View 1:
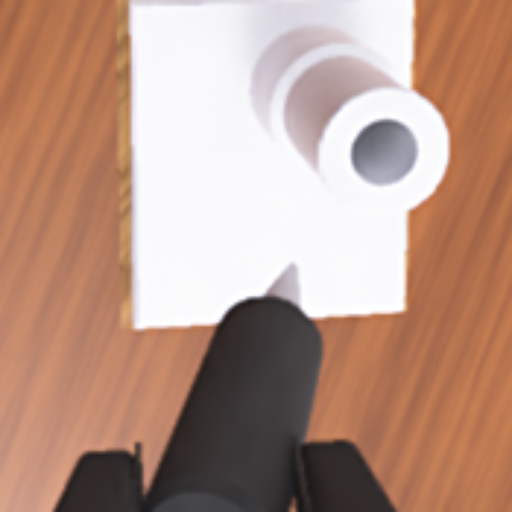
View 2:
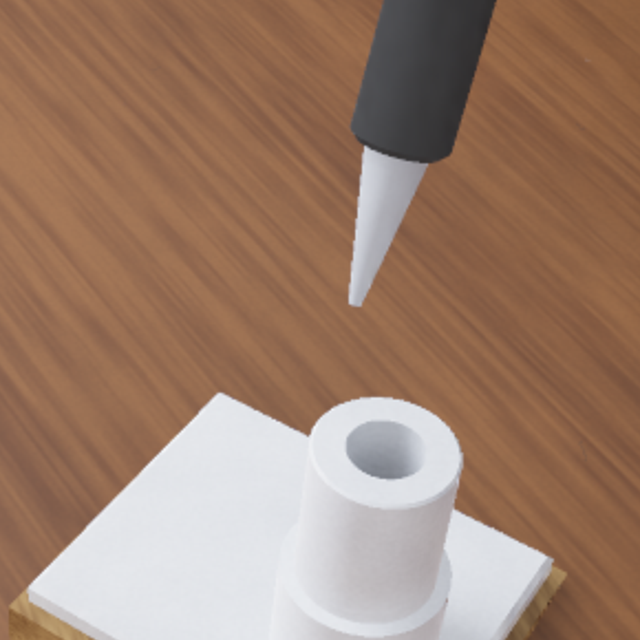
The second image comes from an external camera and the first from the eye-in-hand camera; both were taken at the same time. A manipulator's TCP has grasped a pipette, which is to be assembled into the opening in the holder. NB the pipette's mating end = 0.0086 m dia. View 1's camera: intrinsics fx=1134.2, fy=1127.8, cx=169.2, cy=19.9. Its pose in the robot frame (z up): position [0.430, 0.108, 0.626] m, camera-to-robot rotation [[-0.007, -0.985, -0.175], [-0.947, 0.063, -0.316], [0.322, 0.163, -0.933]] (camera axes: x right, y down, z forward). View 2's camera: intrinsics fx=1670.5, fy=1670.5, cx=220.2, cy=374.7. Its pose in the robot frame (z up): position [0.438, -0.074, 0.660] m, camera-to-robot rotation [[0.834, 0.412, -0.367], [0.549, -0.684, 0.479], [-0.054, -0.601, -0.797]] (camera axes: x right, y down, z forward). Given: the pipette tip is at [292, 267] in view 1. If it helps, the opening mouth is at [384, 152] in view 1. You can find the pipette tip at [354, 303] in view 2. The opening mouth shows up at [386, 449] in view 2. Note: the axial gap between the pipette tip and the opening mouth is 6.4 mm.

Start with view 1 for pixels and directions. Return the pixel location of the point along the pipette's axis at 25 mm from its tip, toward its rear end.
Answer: [265, 355]
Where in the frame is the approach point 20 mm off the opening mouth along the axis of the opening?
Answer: [435, 198]
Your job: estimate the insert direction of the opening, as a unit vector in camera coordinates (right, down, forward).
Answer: [-0.13, -0.17, 0.98]
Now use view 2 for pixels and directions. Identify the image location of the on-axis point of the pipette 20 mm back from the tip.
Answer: [395, 158]
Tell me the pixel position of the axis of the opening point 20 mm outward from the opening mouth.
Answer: [407, 329]
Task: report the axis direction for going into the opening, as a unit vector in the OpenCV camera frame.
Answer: [-0.05, 0.72, 0.69]
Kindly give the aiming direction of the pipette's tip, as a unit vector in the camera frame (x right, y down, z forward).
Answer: [-0.22, 0.89, 0.41]
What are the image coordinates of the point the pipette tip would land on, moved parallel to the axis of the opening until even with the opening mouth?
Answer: [349, 339]
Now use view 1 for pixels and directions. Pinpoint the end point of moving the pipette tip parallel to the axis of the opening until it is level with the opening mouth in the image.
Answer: [282, 250]
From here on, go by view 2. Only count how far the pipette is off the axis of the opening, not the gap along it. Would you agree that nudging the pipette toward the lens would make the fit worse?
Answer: No
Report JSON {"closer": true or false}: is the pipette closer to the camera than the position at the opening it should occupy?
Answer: {"closer": false}
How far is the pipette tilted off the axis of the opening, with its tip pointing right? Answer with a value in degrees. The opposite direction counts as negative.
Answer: -6
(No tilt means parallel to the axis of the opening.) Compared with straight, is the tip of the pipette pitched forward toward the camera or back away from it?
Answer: The tip is pitched forward toward the camera.
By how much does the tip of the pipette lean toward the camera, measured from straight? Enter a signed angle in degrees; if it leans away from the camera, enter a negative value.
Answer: 20°
